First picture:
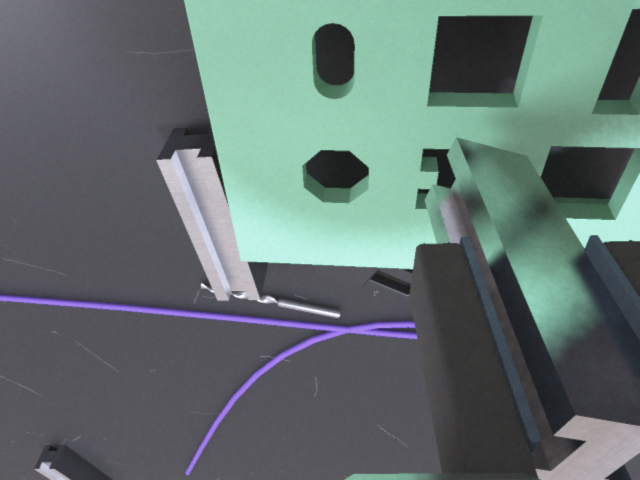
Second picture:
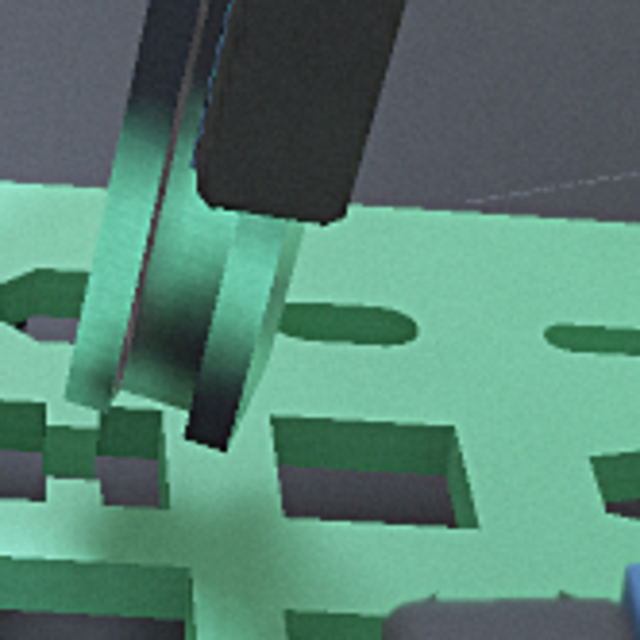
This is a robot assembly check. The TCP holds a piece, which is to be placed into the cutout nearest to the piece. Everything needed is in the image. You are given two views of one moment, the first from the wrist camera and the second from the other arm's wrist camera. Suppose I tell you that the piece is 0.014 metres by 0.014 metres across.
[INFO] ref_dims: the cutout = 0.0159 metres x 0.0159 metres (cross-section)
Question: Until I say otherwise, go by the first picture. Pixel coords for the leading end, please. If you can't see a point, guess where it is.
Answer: (474,178)
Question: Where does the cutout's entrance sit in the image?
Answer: (457,181)
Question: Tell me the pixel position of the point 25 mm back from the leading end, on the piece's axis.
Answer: (513,270)
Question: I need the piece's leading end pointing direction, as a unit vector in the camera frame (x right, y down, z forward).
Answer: [0.00, -0.64, 0.77]
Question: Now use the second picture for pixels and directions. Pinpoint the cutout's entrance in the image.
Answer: (73,452)
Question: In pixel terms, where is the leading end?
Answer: (167,381)
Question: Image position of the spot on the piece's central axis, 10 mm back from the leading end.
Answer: (191,282)
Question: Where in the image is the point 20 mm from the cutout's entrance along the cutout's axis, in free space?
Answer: (93,243)
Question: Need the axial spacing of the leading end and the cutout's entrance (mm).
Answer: 8.2
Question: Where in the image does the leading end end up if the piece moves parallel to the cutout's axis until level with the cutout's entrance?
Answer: (157,464)
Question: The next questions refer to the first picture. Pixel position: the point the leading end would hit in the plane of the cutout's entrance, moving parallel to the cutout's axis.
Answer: (469,152)
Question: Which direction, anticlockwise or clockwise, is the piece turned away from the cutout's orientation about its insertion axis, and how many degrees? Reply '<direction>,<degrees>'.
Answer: clockwise,17
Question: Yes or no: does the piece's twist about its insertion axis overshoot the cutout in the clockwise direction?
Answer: Yes
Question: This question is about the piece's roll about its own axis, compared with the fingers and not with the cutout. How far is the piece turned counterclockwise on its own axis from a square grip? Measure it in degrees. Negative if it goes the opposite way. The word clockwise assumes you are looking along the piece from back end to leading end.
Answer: -17
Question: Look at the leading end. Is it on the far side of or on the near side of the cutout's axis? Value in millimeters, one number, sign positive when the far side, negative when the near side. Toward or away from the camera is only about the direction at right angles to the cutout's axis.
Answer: -6.5
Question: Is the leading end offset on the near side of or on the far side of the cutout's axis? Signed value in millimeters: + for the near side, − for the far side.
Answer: 6.5
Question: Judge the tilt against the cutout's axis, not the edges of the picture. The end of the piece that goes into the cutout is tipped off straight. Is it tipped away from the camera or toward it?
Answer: away
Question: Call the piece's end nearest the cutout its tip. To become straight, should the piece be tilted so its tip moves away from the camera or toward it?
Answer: It should be tilted so its tip moves toward the camera.
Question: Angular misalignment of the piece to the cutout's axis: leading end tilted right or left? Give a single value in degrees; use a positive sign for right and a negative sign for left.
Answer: -7
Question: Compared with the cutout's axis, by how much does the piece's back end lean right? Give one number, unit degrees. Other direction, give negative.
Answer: 7
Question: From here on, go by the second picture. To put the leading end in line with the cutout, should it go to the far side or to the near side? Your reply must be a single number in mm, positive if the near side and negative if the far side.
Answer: -0.6
